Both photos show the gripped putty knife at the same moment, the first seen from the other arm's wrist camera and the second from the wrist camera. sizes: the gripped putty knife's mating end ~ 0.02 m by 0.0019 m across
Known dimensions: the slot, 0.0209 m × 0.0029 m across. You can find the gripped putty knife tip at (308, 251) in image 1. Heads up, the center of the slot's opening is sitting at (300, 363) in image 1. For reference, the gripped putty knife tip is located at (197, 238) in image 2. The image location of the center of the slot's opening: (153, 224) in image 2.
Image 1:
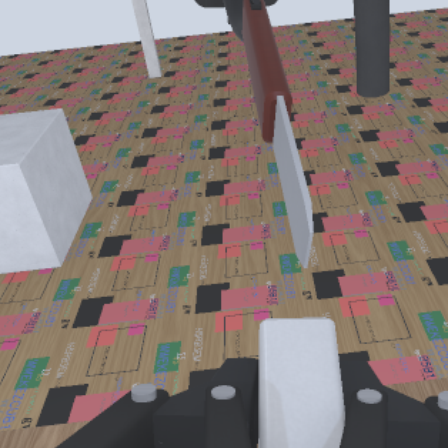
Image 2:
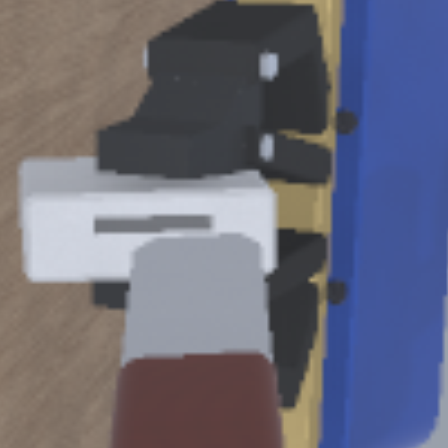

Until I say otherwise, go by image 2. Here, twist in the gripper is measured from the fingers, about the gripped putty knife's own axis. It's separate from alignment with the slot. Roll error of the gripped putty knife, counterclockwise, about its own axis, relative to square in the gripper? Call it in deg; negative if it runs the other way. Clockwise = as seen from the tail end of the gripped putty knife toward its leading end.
3
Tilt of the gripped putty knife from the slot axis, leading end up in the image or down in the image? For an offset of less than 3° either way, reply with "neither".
Up
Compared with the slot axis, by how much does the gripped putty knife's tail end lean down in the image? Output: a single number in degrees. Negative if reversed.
5
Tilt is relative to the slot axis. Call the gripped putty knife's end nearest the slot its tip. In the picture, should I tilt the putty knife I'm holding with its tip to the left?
Yes
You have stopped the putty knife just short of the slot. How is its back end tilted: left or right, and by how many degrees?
Left, 6°
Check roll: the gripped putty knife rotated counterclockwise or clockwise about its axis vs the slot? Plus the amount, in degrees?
3° counterclockwise
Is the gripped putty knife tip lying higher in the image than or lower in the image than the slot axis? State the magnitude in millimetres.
3.7 mm higher
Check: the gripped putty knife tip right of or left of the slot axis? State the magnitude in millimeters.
4.3 mm right
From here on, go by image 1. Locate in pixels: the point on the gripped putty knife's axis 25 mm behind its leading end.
(294, 192)
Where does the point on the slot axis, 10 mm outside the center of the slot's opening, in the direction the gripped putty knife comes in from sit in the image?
(298, 326)
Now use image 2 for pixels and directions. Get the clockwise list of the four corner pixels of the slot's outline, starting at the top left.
(94, 217), (212, 214), (212, 230), (94, 234)
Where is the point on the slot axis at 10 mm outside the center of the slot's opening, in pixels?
(158, 235)
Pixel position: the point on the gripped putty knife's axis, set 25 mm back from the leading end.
(197, 287)
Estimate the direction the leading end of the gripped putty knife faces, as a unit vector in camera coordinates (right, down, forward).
[0.00, -0.37, 0.93]
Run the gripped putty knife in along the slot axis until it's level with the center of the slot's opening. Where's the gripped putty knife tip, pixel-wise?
(178, 202)
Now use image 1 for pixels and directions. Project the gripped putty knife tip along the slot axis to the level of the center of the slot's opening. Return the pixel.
(317, 354)
